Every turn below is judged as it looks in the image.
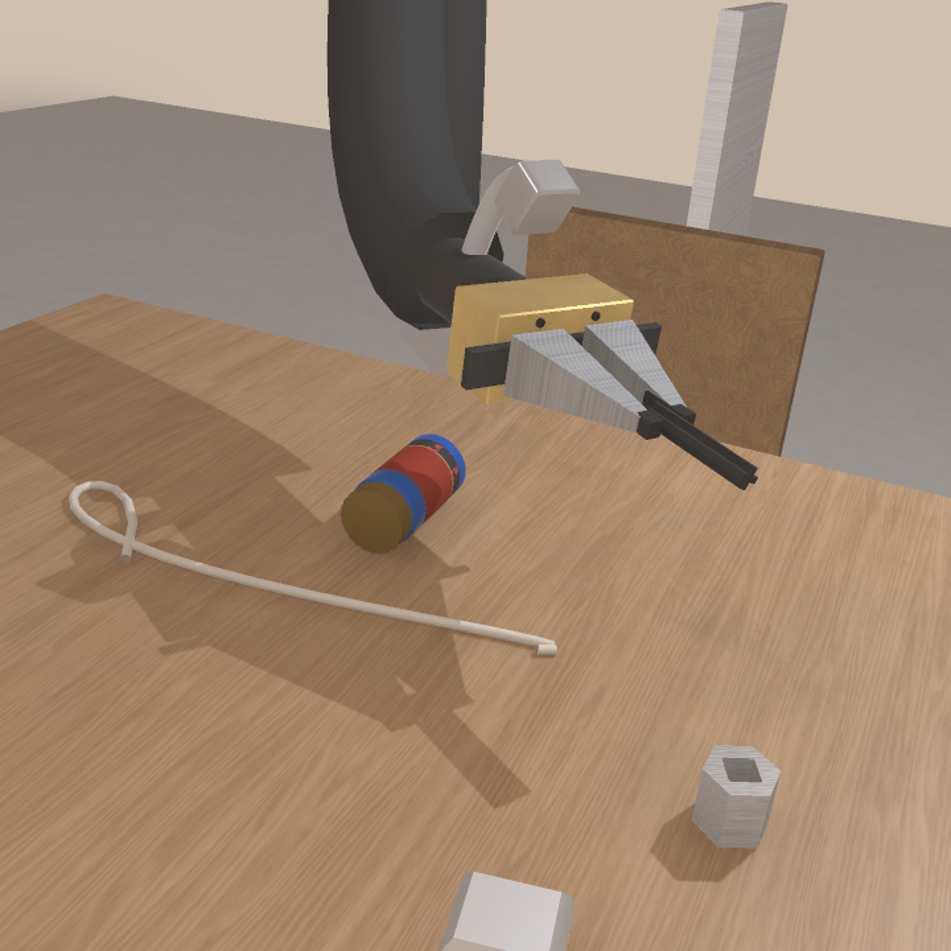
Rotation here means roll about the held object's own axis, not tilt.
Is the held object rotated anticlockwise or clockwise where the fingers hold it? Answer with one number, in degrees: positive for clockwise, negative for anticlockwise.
24

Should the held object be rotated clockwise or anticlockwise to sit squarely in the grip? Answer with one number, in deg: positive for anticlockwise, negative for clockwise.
24
